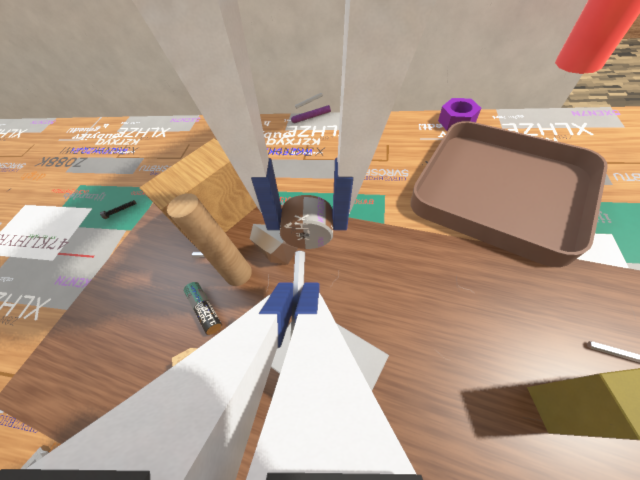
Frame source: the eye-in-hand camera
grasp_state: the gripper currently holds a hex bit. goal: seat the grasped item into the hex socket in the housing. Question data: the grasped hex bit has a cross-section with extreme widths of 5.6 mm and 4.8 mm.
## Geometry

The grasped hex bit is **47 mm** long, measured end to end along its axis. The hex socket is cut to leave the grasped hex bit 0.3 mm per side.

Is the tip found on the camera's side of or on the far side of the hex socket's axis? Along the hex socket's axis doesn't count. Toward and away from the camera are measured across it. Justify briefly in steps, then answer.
Tip at [300, 252], hex socket at [304, 235]
Gap along the axis ≈ 8.9 mm
Pushed straight in, it lands at [301, 238]
Its miss has a component of 2.5 px away from the camera
Scale that way ≈ 0.96 px/mm
Offset = 2.5 / 0.96 = 2.6 mm
So: Far side

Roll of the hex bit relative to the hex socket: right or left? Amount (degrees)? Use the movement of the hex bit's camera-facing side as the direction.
Hard to tell from this view: probably between 17 degrees left and 27 degrees right. A closer look or another angle would help.
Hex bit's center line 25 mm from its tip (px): [298, 298]
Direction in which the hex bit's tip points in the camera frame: [0.01, -0.86, 0.51]
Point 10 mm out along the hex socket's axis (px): [303, 252]
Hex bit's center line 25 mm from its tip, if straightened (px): [298, 298]
